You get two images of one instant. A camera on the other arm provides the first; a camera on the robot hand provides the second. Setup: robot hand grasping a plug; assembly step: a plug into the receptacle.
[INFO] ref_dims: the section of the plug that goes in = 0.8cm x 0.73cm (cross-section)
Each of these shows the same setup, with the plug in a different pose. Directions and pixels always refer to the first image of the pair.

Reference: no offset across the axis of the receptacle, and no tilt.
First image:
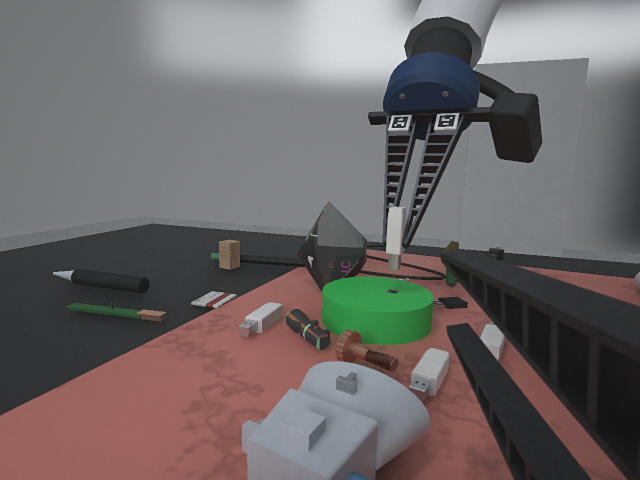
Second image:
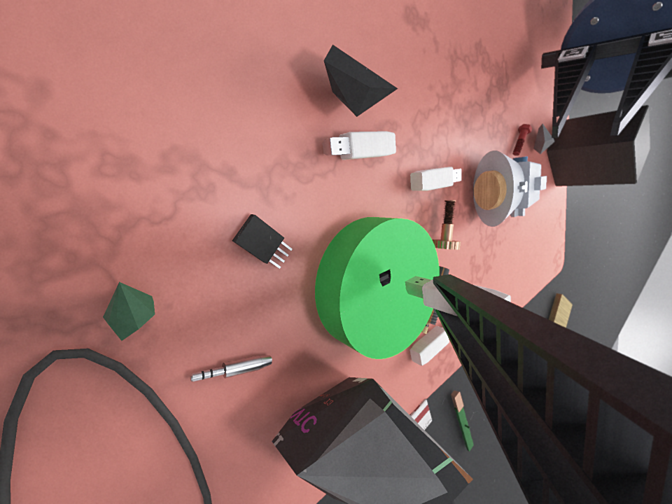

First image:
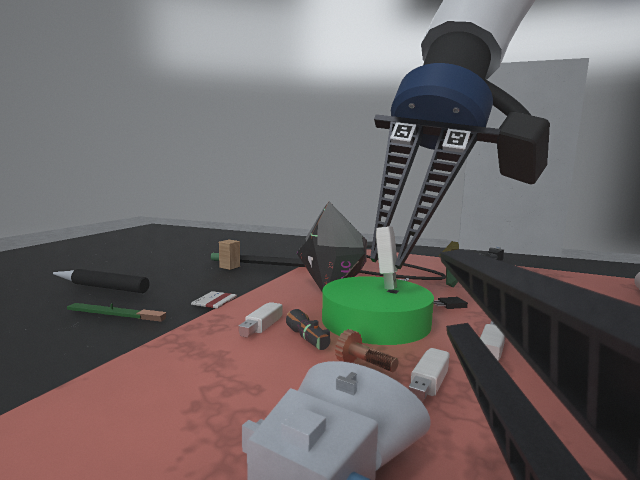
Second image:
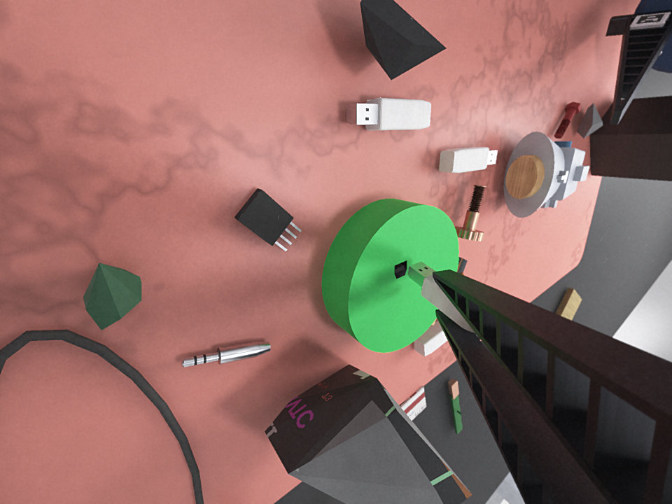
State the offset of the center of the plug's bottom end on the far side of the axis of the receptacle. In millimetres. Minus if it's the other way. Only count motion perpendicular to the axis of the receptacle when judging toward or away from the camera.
-5
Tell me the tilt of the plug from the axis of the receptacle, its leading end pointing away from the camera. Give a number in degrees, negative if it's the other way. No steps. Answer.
-7
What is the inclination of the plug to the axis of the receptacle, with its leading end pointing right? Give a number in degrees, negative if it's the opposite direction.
9
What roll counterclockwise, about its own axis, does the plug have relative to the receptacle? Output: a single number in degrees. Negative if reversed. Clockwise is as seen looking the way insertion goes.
0

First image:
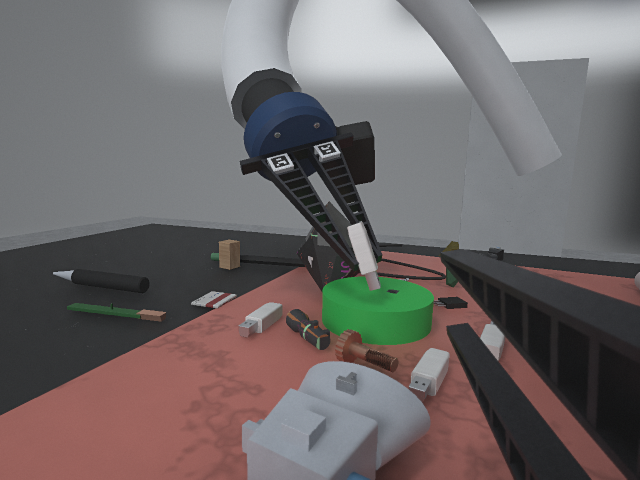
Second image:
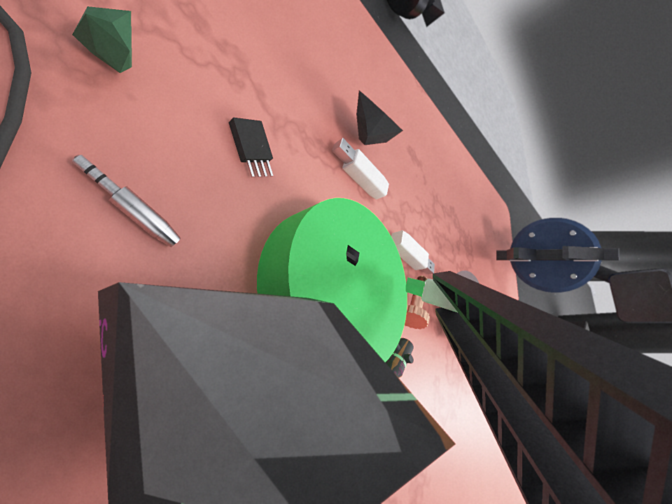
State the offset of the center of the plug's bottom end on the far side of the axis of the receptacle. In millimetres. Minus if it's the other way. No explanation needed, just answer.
-31
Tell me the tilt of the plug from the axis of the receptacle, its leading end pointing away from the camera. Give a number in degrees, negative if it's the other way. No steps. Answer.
-6
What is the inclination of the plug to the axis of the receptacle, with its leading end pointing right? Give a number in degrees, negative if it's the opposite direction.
21
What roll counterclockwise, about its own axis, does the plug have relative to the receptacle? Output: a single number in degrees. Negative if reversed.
15

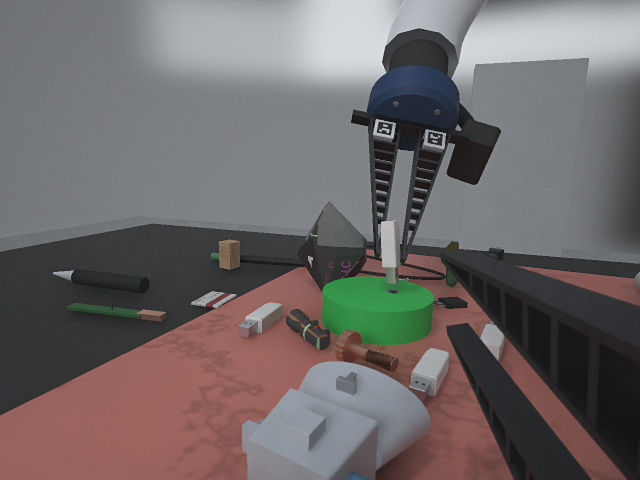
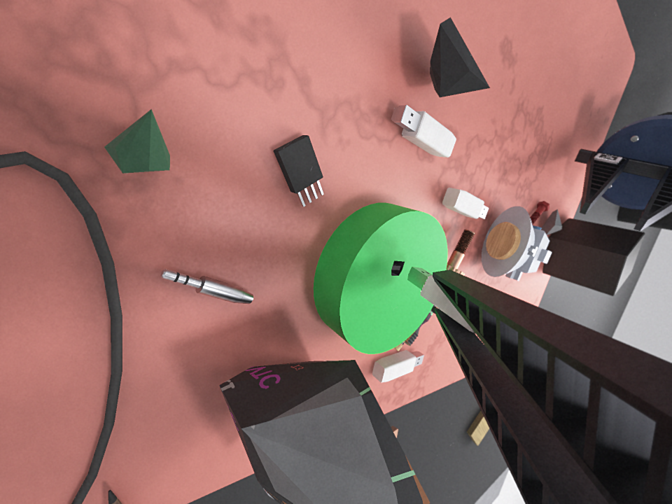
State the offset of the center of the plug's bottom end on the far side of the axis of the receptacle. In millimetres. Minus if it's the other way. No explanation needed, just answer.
-4
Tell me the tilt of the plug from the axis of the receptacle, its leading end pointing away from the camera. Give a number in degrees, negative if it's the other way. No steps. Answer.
-5
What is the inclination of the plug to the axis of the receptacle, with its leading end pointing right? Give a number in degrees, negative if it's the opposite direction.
6
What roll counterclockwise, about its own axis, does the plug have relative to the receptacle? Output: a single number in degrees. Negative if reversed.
-2

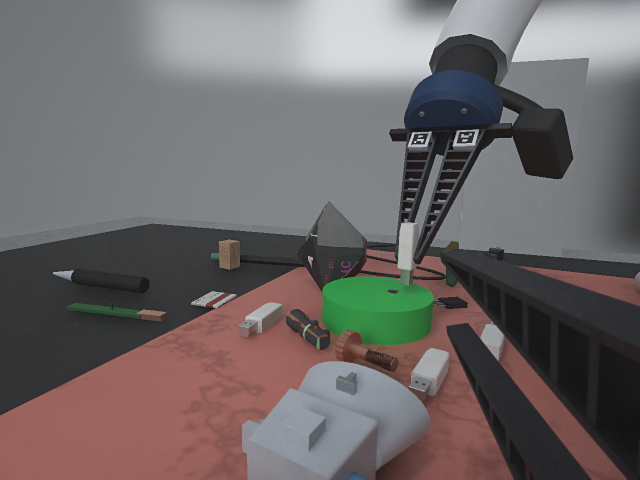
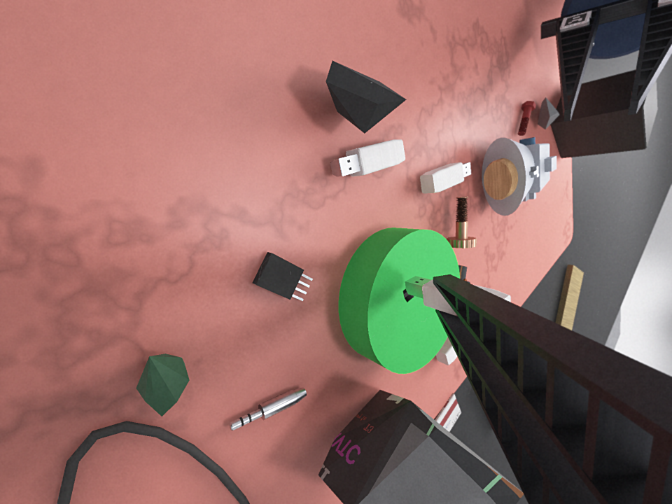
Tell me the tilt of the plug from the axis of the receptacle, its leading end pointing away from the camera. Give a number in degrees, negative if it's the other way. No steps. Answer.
-2
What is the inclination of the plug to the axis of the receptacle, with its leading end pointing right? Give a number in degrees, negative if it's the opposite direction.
0
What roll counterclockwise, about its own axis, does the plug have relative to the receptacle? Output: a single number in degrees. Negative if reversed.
-7

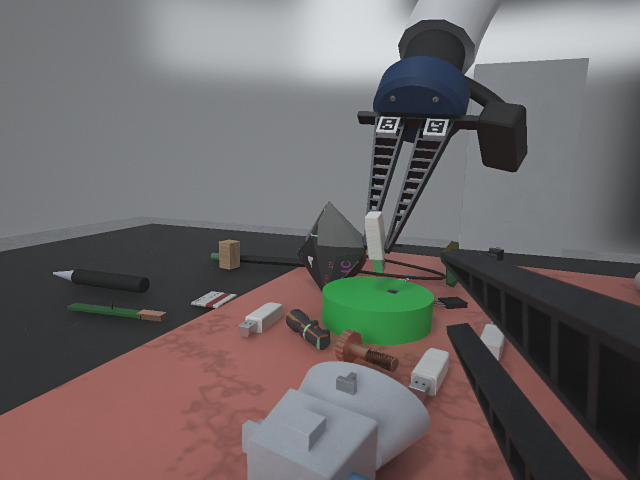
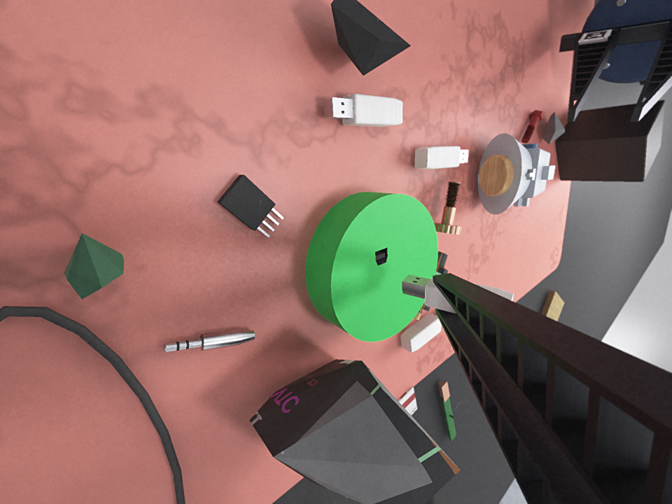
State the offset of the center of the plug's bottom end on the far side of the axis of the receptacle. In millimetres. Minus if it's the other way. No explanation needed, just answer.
3
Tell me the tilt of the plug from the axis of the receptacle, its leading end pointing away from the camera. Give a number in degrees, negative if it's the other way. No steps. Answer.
16
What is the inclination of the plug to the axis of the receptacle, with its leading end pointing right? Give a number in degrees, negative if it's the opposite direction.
8
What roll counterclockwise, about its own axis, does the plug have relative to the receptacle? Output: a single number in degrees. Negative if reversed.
2
